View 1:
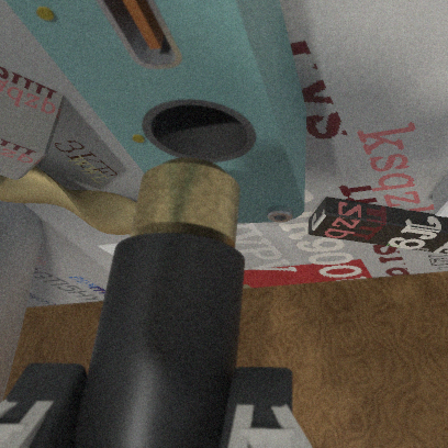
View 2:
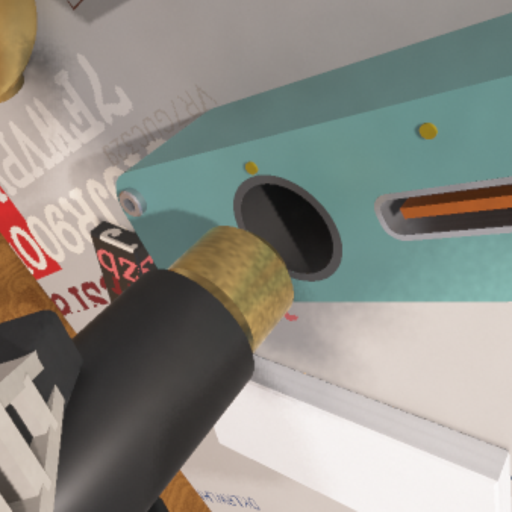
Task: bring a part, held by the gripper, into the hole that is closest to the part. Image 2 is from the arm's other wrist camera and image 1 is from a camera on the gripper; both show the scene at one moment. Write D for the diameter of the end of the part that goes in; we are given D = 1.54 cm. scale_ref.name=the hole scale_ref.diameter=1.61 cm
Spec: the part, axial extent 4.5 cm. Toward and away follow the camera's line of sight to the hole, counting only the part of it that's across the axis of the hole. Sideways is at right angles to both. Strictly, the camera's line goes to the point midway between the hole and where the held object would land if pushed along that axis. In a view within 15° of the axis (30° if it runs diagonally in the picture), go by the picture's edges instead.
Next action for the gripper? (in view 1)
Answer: It's lined up and straight, so slide it straight in.
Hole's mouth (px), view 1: (199, 133)
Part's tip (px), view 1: (193, 174)
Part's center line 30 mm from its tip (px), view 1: (164, 374)
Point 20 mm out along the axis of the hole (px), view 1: (183, 245)
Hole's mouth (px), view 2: (285, 229)
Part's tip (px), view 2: (255, 262)
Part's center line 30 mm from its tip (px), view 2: (100, 428)
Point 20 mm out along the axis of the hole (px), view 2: (202, 319)
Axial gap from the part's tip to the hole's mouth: 8.0 mm
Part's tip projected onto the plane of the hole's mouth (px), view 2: (285, 229)
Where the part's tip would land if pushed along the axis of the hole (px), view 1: (199, 133)
